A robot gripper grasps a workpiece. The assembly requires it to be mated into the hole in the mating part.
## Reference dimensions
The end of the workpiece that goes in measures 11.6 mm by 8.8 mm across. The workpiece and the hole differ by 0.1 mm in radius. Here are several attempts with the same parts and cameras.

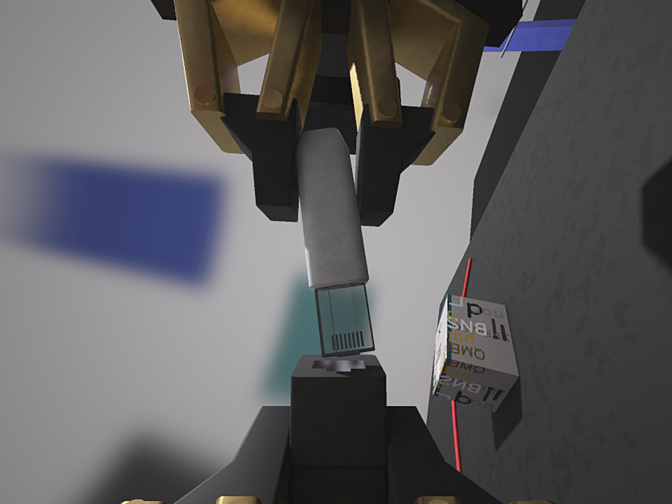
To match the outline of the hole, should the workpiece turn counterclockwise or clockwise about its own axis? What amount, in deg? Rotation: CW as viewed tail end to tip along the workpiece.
2 degrees counterclockwise
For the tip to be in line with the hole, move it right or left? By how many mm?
2.3 mm left
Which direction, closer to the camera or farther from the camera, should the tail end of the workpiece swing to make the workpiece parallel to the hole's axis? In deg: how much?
5 degrees closer
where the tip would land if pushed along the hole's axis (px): [348, 365]

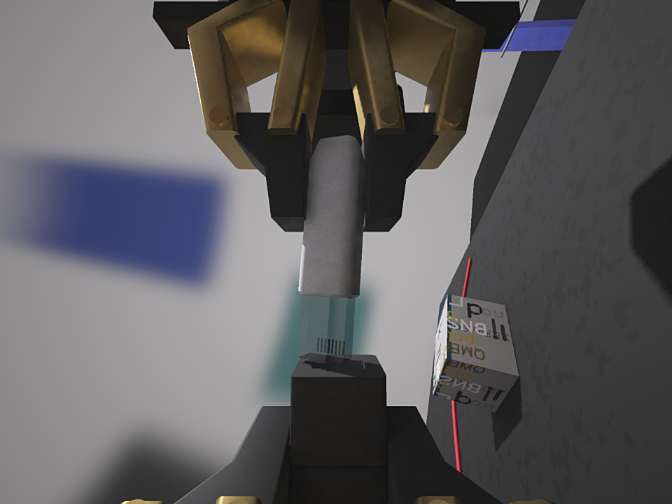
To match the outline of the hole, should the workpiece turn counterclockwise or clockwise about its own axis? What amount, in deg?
21 degrees counterclockwise
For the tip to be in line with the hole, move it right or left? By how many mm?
3.3 mm right
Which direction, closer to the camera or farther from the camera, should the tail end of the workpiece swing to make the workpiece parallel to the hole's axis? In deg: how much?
0 degrees
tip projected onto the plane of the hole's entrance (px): [324, 360]

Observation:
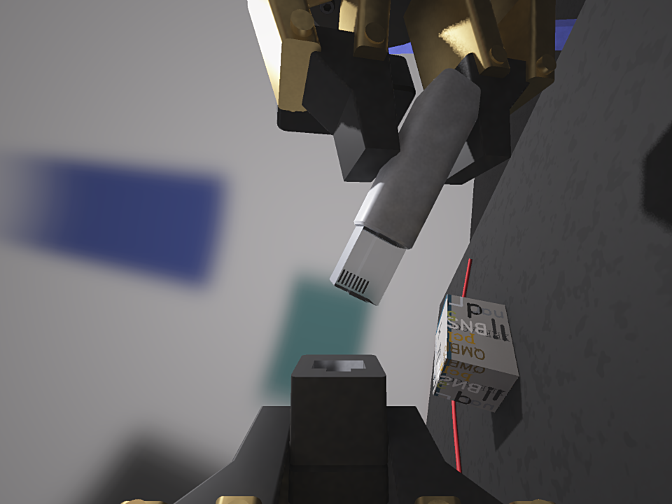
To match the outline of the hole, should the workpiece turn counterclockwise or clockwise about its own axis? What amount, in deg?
14 degrees clockwise
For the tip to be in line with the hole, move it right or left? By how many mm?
3.3 mm left
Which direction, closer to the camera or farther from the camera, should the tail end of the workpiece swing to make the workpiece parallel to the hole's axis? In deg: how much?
7 degrees farther
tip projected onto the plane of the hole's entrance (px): [353, 364]

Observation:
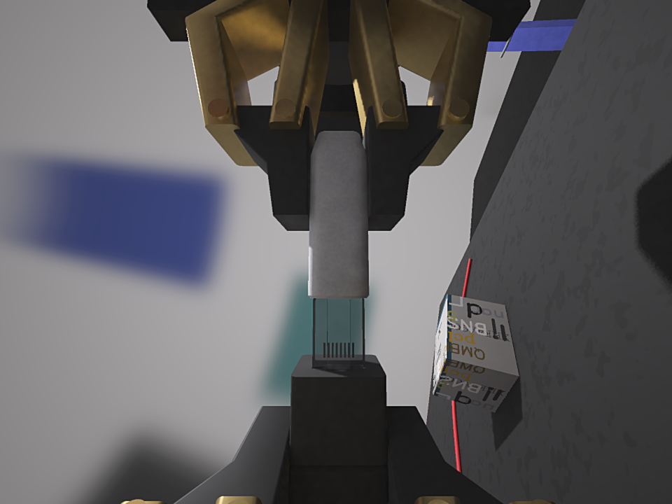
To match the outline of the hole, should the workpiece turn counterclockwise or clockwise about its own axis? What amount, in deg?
0 degrees
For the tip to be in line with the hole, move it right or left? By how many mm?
0.0 mm
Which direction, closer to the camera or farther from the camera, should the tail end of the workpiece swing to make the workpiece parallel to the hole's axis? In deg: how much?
0 degrees
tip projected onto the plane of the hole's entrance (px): [338, 364]

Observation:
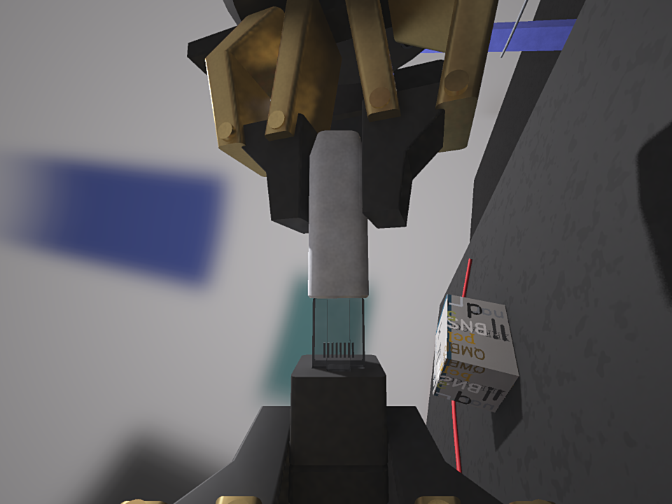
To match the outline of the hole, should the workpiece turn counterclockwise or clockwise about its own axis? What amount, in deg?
0 degrees
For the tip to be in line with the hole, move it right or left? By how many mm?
0.0 mm
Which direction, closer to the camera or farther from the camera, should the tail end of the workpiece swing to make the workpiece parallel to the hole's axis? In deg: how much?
0 degrees
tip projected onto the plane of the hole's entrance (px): [338, 364]

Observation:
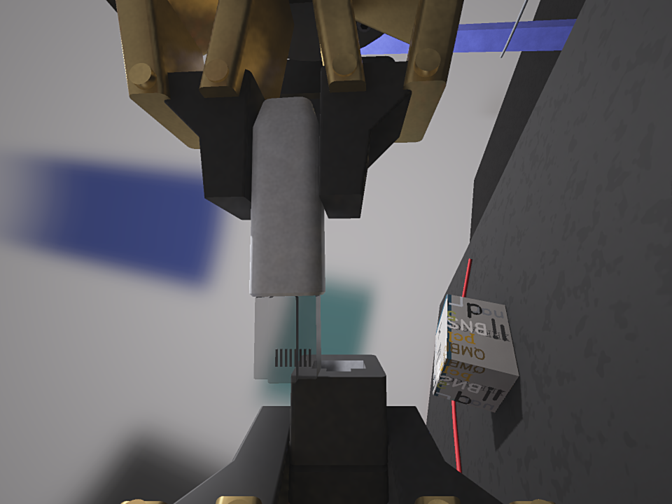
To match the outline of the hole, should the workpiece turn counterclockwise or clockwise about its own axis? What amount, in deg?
3 degrees counterclockwise
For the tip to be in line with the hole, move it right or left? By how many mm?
10.3 mm right
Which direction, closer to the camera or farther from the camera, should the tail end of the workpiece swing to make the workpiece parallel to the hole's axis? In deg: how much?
0 degrees
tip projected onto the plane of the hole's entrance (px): [289, 379]

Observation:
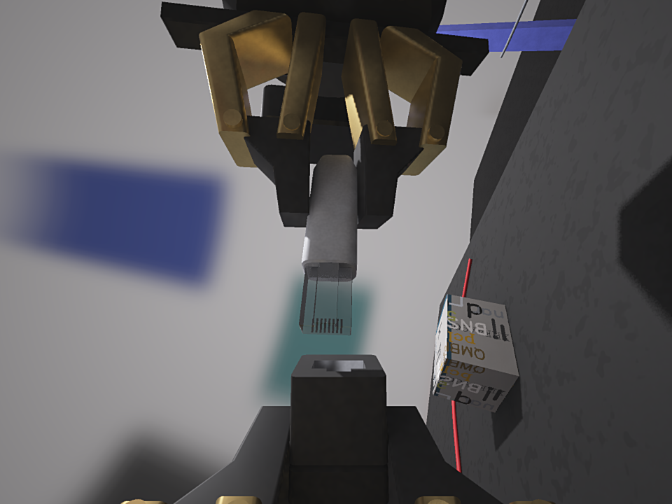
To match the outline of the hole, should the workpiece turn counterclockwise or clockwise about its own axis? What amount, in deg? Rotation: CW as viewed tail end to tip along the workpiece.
1 degree counterclockwise
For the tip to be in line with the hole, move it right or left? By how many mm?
3.0 mm right
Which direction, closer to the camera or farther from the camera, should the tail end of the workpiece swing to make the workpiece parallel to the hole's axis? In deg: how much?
24 degrees closer
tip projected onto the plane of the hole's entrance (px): [325, 366]

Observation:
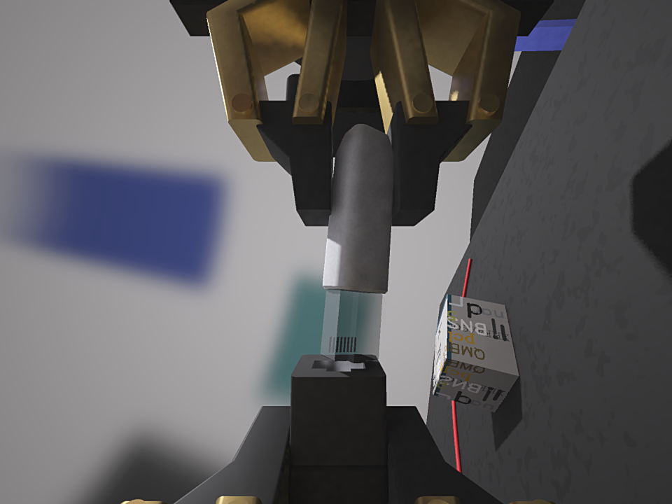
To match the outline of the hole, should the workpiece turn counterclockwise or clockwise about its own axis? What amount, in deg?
30 degrees clockwise
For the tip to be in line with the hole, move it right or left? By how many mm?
2.4 mm left
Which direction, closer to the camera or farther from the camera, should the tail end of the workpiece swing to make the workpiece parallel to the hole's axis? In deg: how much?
2 degrees closer
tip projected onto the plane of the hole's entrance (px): [349, 365]
